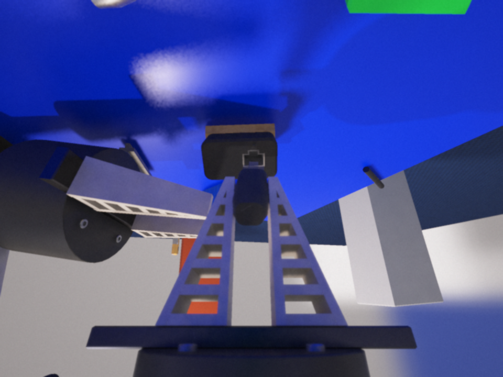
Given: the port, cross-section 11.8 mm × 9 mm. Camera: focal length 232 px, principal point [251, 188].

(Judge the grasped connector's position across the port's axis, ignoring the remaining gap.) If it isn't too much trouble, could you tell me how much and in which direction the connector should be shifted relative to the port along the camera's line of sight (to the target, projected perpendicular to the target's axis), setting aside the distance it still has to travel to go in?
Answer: 3 mm toward the camera

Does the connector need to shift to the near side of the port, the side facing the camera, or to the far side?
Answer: near

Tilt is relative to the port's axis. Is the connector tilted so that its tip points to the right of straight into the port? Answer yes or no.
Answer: yes

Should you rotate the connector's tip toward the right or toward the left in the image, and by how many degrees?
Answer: Toward the left, 3°

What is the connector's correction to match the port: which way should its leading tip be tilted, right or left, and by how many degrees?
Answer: Left, 3 degrees
